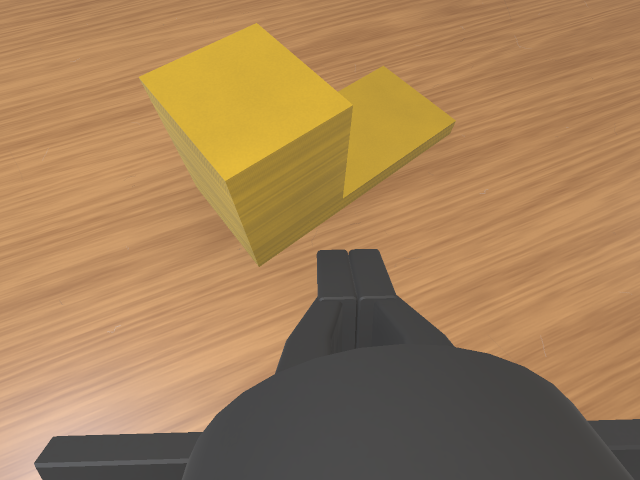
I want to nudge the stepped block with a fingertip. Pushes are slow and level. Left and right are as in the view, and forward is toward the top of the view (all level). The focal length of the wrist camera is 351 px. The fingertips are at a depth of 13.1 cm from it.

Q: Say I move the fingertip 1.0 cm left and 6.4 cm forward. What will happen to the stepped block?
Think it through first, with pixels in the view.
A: The push goes from [347, 279] to [321, 147].
In the view, it goes mostly up.
The center of mass is at [283, 149].
The push's line passes right of the center of mass.
Pushing up, right of the center of mass, turns it counterclockwise.
Answer: It slides, and turns counterclockwise by about 20° (seen from above).
